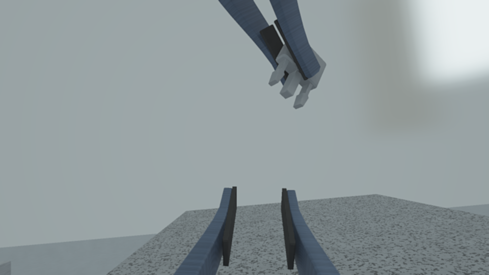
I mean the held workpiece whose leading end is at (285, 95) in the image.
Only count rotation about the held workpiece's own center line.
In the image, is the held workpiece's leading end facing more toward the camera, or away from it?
Toward

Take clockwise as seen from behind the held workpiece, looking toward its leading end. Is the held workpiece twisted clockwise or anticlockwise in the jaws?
Clockwise

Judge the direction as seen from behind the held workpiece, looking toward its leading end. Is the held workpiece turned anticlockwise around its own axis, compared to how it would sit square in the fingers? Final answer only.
No

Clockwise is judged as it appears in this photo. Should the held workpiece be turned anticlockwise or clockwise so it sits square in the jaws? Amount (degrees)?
4° clockwise

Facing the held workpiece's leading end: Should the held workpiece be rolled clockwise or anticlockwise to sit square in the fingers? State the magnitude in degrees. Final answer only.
4° clockwise
